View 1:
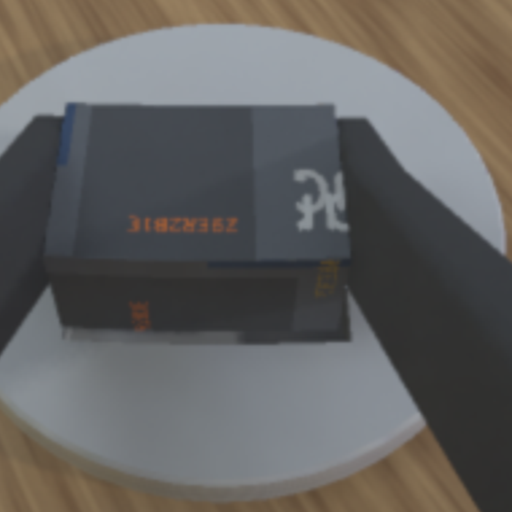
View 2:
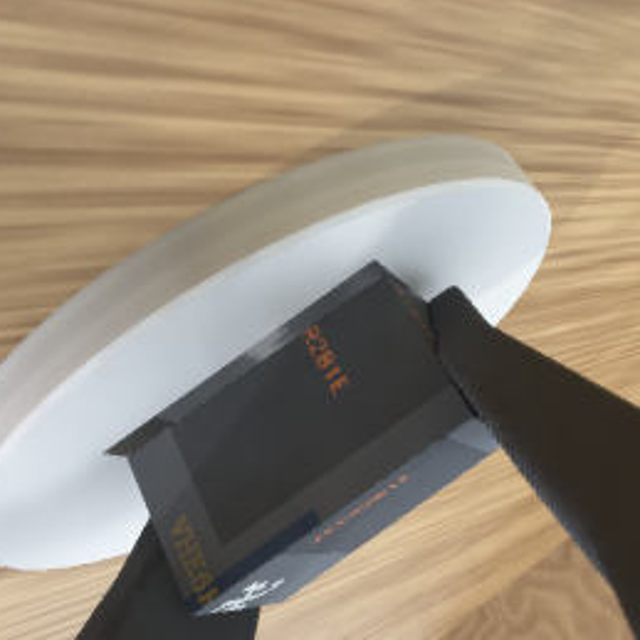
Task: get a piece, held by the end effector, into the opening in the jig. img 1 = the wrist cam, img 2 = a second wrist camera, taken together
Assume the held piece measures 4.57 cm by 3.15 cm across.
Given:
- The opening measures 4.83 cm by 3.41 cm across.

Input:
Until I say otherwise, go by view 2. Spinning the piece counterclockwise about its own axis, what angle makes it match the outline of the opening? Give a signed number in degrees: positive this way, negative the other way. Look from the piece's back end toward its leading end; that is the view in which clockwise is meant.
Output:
0.0

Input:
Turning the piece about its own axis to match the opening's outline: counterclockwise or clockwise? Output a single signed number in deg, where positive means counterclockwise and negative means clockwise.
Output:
0.0

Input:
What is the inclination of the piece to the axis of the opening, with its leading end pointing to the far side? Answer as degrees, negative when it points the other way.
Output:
-0.1

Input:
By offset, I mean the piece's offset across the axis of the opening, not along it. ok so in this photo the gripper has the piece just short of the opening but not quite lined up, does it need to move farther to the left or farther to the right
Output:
farther to the left

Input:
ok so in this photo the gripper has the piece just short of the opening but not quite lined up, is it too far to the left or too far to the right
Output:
too far to the right

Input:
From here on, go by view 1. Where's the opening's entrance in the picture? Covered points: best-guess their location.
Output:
(207, 261)

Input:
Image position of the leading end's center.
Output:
(200, 255)

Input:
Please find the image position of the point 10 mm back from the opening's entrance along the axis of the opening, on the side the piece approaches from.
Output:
(206, 231)

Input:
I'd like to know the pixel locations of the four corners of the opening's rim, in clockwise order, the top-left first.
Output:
(80, 183), (336, 184), (351, 341), (61, 339)

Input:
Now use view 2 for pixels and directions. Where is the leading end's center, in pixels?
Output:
(295, 379)

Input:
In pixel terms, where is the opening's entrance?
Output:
(282, 373)

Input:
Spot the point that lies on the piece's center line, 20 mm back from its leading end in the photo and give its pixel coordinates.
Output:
(357, 497)

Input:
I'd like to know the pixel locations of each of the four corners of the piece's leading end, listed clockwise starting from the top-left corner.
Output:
(126, 456), (384, 273), (437, 315), (220, 469)

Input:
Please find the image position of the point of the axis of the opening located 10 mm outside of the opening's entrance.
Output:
(312, 429)

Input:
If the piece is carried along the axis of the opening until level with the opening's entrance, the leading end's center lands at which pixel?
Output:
(289, 368)

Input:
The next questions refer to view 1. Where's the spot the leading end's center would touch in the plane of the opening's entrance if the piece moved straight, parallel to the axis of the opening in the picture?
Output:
(200, 261)

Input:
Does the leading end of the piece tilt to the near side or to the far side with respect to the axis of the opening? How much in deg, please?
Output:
near side, 0.1 degrees
